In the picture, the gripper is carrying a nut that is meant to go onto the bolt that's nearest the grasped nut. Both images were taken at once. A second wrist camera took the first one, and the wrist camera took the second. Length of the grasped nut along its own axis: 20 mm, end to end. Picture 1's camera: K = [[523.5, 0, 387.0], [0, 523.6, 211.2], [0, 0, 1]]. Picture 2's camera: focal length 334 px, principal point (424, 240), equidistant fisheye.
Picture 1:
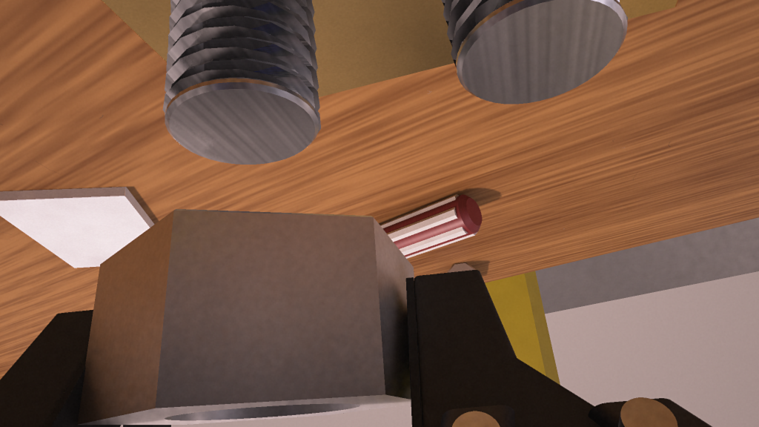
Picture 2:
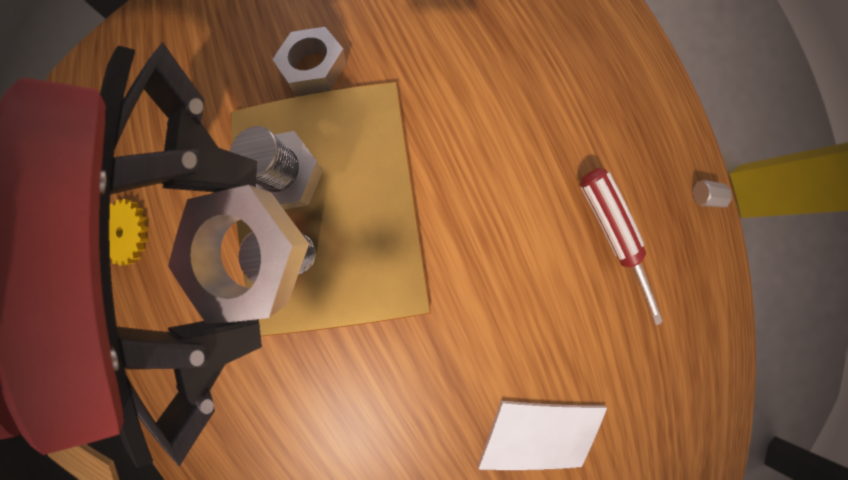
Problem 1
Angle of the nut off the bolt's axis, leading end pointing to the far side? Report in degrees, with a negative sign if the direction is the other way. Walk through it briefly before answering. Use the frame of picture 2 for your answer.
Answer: If it were straight, the nut would be seen about 23° from end-on
It's seen about 24° from end-on
Its back end leans 24 - 23 = 1° to the far side, so its leading end points to the near side
So: -1
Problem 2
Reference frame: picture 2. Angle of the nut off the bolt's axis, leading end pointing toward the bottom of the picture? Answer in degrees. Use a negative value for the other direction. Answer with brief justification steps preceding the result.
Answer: Leading end at (250, 253)
20 mm back along its center line: (224, 256)
If it were straight, that would be at (225, 254)
The difference has a component of 1.9 px toward the bottom of the picture
At about 3.43 px/mm, that's 1.9 / 3.43 = 0.6 mm
Its back end leans asin(0.6 / 20) = 2° that way, so its leading end points toward the top of the picture
So: -2
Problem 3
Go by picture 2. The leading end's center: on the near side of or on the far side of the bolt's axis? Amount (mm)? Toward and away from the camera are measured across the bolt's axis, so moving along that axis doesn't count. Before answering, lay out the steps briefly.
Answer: Picture 2: leading end at (250, 253), bolt at (262, 257)
Picture 1: leading end at (268, 263), bolt at (244, 131)
Let g be the gap along the axis, d the offset away from picture 2's camera, and s the offset downward in picture 2
s ≈ -2.0 mm
In picture 2 it looks 4.0 mm out along the axis: 0.36 g + 0.93 d + 0.02 s = 4.0
In picture 1 it looks 19.0 mm out along the axis: 0.85 g - 0.47 d + 0.23 s = 19.0
Solving: g = 20.8 mm, d = -3.7 mm
So: Near side, 3.7 mm
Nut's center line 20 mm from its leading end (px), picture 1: (266, 409)
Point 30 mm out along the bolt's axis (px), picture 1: (244, 324)
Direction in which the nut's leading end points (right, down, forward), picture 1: [-0.07, -0.92, 0.39]
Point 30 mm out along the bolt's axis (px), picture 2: (230, 260)
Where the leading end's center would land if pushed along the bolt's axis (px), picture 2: (269, 251)
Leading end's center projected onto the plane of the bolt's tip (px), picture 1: (266, 140)
